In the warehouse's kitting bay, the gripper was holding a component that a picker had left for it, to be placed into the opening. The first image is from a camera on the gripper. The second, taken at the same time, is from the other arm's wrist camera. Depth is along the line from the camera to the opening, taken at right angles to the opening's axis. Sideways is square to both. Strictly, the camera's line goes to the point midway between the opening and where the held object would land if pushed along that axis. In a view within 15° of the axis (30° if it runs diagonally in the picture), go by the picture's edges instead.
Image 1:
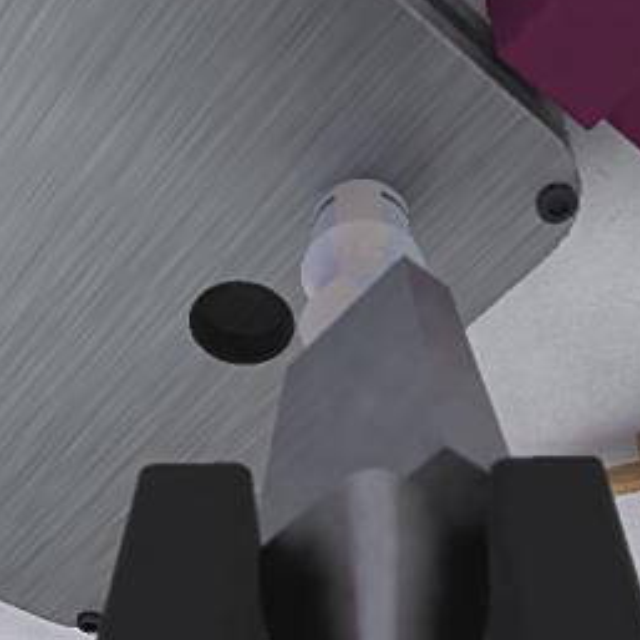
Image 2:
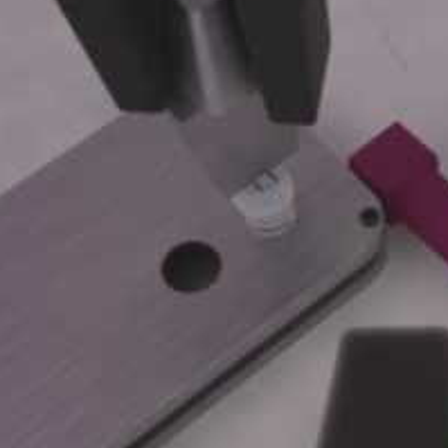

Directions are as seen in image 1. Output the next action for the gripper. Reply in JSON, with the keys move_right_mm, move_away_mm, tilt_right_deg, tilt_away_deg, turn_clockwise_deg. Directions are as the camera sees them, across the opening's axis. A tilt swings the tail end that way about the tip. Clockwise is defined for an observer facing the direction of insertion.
{"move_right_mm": -14.5, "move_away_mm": 16.4, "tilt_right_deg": 0, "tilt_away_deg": 0, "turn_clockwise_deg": 0}
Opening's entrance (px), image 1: [241, 324]
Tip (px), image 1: [361, 220]
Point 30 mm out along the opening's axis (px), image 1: [228, 492]
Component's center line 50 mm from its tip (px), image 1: [373, 535]
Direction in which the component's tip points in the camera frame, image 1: [-0.02, -0.74, 0.67]
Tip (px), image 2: [270, 216]
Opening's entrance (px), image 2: [191, 266]
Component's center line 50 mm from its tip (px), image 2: [227, 77]
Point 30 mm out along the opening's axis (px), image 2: [157, 193]
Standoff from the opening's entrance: 0.2 mm
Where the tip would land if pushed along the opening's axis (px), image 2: [270, 216]
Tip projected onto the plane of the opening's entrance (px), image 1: [361, 219]
